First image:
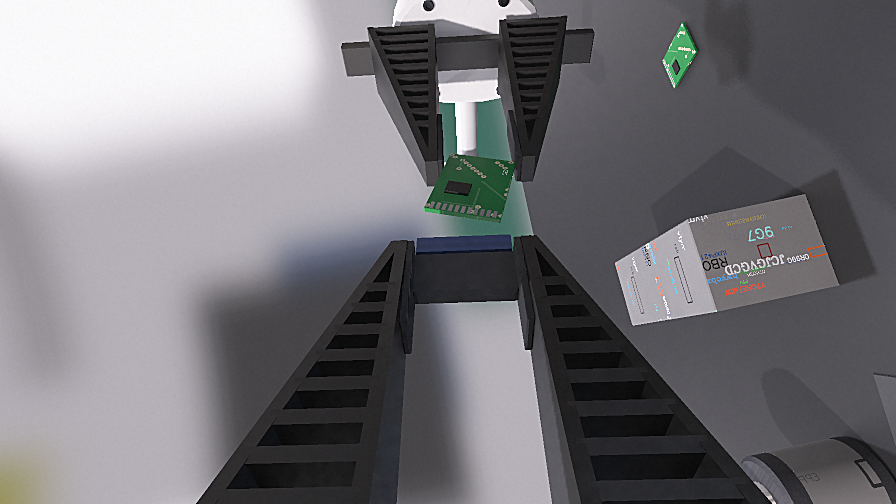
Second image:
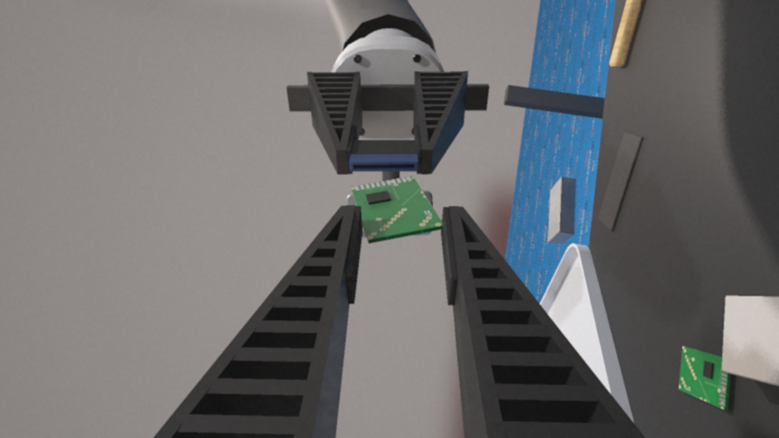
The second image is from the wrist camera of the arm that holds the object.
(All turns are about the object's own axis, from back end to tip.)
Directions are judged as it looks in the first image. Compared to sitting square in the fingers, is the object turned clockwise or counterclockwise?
clockwise

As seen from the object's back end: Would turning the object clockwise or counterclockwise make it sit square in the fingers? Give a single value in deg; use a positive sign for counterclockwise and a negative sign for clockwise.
-4

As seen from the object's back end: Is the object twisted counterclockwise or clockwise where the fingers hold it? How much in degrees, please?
4° counterclockwise

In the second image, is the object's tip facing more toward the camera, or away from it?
away

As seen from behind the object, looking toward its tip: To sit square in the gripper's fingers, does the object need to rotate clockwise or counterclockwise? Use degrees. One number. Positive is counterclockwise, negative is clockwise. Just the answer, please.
-4
